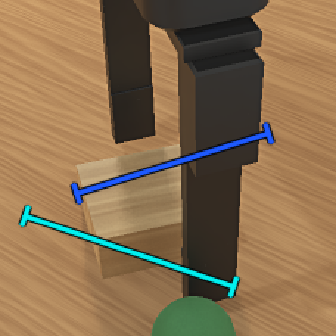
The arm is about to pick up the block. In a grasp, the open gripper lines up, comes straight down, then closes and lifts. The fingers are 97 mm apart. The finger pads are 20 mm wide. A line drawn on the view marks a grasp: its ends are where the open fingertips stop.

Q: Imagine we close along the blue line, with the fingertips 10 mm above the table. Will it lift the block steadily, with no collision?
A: No
